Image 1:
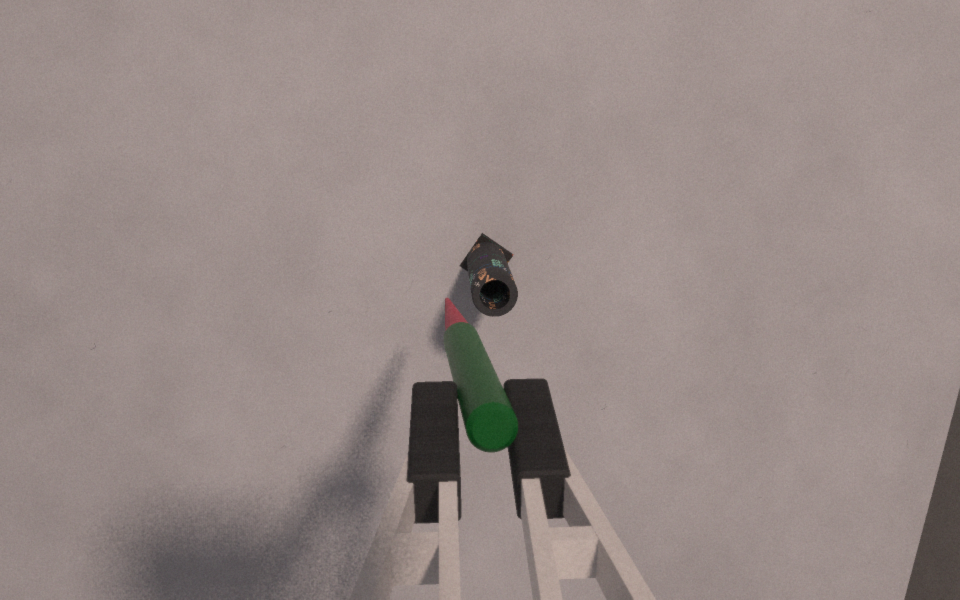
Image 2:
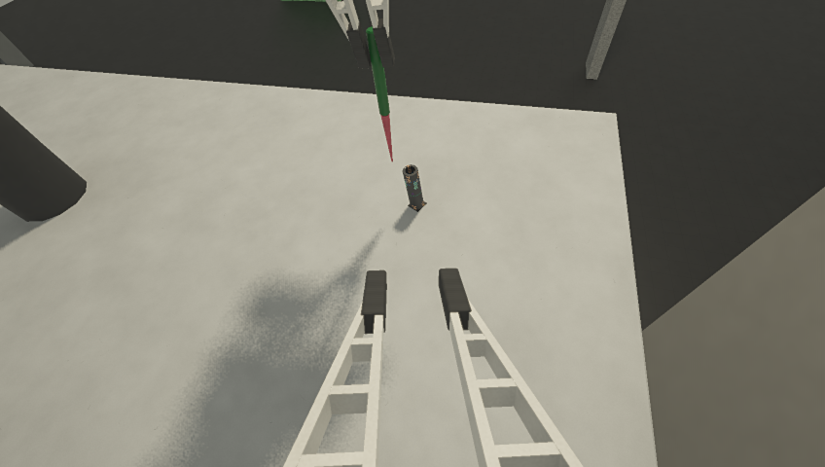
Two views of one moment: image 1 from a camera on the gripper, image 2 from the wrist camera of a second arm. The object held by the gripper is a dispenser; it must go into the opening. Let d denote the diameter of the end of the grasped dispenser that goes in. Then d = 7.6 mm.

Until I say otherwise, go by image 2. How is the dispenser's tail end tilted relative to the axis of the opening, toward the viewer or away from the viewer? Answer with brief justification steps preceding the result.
Tip at (392, 161)
50 mm back along its center line: (385, 116)
If it were straight, that would be at (381, 119)
The difference has a component of 2.0 px away from the viewer
At about 0.79 px/mm, that's 2.0 / 0.79 = 2.5 mm
Its tail end leans asin(2.5 / 50) = 3° that way, so its tip points toward the viewer
Final answer: away
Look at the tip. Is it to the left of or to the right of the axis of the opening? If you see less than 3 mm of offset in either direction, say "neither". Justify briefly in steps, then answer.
Tip at (392, 161), opening at (410, 170)
Gap along the axis ≈ 11.4 mm
Pushed straight in, it lands at (394, 169)
Its miss has a component of 15.3 px to the left
Scale that way ≈ 1.03 px/mm
Offset = 15.3 / 1.03 = 14.9 mm
Final answer: left
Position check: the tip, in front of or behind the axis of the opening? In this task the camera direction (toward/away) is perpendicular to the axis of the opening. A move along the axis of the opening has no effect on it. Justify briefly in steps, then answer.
Image 2: tip at (392, 161), opening at (410, 170)
Image 1: tip at (447, 300), opening at (494, 294)
Let g be the gap along the axis, d the offset away from image 2's camera, and s the offset to the right in image 2
s ≈ -14.8 mm
In image 2 it looks 11.4 mm out along the axis: 0.68 g + 0.73 d + 0.02 s = 11.4
In image 1 it looks -2.2 mm out along the axis: 0.25 g - 0.97 d - 0.02 s = -2.2
Solving: g = 11.3 mm, d = 5.5 mm
Final answer: behind
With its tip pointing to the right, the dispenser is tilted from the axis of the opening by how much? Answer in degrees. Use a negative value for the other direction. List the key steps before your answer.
Tip at (392, 161)
50 mm back along its center line: (385, 116)
If it were straight, that would be at (381, 119)
The difference has a component of 4.5 px to the right
At about 1.2 px/mm, that's 4.5 / 1.2 = 3.8 mm
Its tail end leans asin(3.8 / 50) = 4° that way, so its tip points to the left
Final answer: -4
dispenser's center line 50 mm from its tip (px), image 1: (459, 335)
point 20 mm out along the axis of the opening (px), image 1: (499, 310)
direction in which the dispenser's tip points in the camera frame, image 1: [-0.10, -0.18, 0.98]
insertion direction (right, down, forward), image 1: [-0.05, -0.25, 0.97]
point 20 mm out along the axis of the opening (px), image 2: (407, 155)
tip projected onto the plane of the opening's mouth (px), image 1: (446, 291)
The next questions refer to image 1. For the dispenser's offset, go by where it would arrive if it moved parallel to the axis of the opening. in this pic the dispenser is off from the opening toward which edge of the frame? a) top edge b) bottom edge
a
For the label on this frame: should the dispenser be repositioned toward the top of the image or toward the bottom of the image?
Bottom
